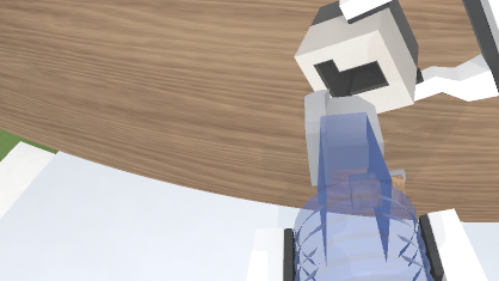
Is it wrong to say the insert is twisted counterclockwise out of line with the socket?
Yes
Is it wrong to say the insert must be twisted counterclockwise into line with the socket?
No
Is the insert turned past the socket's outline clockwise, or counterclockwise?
clockwise
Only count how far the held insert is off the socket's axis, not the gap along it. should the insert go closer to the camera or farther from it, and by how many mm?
farther from the camera, 5.4 mm
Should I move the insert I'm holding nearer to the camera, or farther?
I should move it farther.
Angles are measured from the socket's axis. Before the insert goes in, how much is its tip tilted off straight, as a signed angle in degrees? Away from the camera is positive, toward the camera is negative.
+6°
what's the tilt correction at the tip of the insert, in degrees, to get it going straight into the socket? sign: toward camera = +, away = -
+6°
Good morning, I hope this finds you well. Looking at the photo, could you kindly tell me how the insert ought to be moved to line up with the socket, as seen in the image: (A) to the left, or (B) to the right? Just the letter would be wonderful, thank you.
B
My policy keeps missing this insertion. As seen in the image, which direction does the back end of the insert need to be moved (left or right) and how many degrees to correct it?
Left, 15 degrees
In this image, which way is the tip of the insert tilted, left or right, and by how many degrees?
Left, 15 degrees
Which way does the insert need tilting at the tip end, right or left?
Right
